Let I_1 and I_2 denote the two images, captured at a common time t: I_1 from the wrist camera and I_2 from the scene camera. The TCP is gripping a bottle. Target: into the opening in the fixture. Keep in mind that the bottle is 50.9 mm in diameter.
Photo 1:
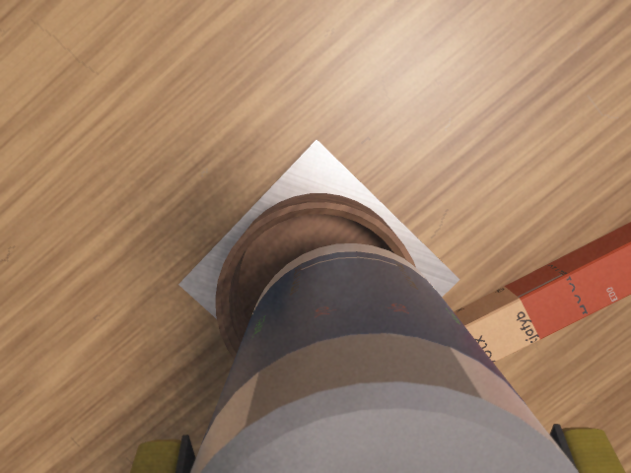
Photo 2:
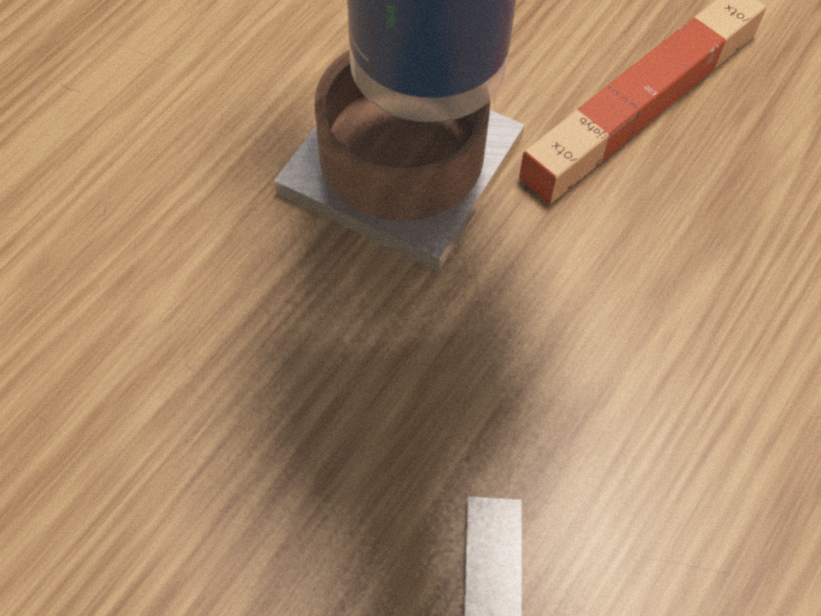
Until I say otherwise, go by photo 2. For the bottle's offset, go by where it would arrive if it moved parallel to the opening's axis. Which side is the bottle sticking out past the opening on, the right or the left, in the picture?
right
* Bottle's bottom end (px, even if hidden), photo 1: (348, 338)
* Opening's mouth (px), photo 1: (319, 305)
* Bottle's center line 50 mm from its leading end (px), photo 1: (362, 433)
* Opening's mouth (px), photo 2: (402, 101)
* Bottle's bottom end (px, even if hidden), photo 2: (428, 64)
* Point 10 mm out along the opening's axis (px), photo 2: (402, 82)
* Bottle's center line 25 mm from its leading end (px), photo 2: (430, 8)
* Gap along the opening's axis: 19.8 mm
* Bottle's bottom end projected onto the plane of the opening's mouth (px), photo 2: (426, 104)
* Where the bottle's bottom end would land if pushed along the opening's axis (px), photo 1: (345, 315)
